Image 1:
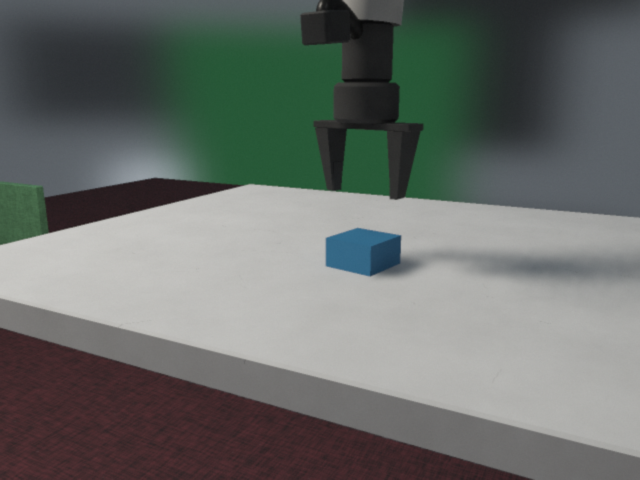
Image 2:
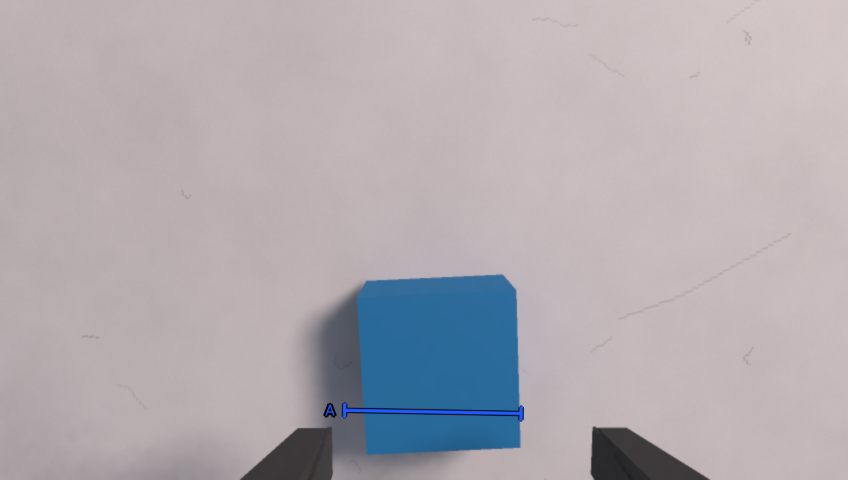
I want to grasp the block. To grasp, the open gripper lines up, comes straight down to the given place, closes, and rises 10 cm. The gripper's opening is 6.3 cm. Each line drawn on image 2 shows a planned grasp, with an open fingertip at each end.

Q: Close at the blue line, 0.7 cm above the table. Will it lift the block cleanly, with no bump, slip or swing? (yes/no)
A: yes
